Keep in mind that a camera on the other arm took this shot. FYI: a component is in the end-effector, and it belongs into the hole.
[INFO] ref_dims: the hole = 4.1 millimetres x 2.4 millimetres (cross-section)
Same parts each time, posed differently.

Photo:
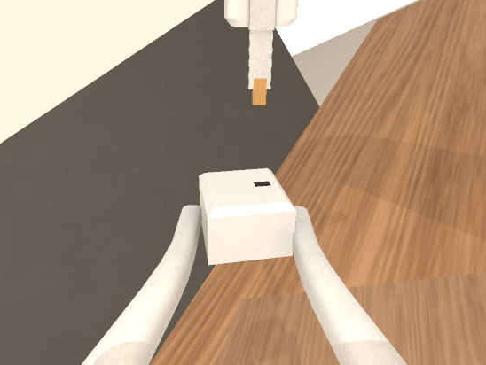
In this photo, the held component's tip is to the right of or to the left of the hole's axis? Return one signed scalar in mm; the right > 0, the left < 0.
-1.8

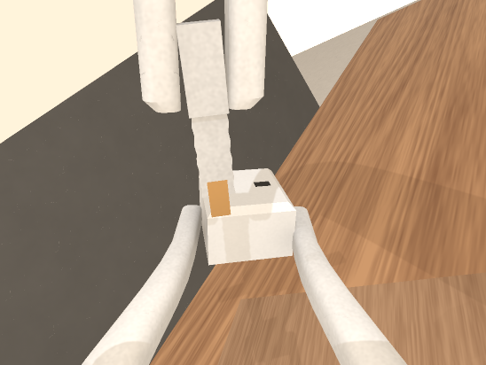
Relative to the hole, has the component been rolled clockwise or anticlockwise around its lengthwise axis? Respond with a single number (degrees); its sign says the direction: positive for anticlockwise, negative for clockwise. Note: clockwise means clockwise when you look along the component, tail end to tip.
-3
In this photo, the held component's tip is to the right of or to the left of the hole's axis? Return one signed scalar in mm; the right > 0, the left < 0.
-9.1

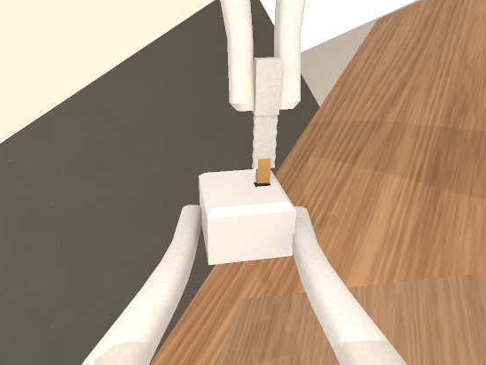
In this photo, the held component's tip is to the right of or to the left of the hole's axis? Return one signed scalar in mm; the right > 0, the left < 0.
0.1
